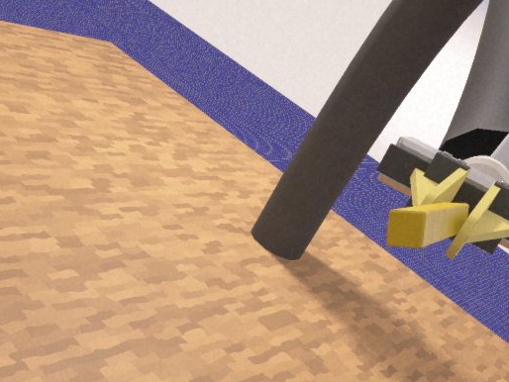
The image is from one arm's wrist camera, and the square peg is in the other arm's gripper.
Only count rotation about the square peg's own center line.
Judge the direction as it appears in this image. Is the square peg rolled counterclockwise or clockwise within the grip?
Counterclockwise
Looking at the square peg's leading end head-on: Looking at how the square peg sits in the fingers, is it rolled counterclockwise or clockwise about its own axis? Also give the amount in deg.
Counterclockwise, 25 degrees
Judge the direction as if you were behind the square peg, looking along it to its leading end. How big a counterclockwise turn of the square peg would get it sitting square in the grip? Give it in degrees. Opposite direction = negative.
25
